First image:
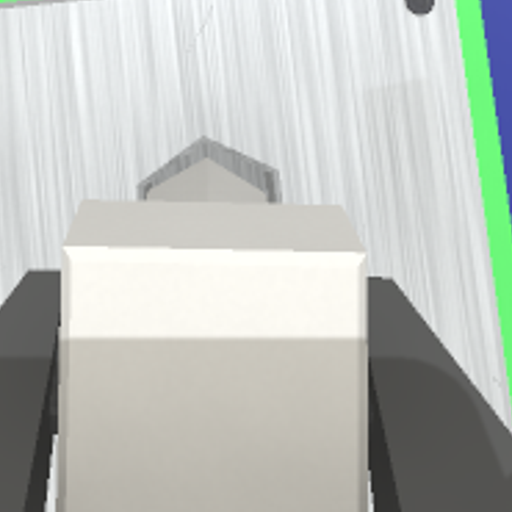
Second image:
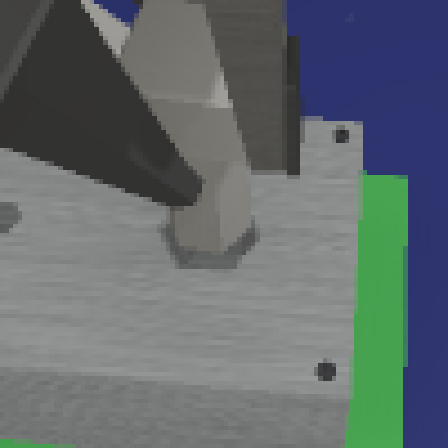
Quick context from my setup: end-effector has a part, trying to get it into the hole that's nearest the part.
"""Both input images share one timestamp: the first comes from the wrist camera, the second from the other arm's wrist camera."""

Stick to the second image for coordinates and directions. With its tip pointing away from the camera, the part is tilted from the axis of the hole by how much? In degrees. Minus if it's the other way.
-1
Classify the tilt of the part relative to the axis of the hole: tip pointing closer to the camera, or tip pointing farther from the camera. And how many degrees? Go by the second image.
Closer, 1°
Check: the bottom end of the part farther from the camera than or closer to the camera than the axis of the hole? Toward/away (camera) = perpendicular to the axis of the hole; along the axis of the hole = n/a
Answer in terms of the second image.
Farther
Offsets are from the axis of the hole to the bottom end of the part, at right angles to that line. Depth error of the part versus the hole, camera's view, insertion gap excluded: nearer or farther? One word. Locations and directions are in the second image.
farther
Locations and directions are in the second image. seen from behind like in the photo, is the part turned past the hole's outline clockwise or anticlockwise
clockwise
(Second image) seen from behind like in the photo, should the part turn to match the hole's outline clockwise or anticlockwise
anticlockwise
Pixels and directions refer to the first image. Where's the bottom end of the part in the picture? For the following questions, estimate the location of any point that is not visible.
(206, 225)
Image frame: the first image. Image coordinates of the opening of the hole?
(212, 220)
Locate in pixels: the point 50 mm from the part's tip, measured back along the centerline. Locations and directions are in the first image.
(211, 385)
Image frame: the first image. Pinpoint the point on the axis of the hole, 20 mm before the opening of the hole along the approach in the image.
(216, 263)
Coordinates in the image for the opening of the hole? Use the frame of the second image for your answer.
(209, 231)
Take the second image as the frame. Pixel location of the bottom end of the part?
(209, 223)
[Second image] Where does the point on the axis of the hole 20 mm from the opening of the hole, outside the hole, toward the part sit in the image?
(206, 176)
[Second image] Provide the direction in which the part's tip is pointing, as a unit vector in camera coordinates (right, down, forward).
[-0.01, 0.59, 0.81]
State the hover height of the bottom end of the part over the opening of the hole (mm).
2 mm
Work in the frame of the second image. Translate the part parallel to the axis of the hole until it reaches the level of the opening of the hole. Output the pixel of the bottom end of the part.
(210, 228)
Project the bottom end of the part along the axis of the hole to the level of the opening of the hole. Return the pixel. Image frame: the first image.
(205, 221)
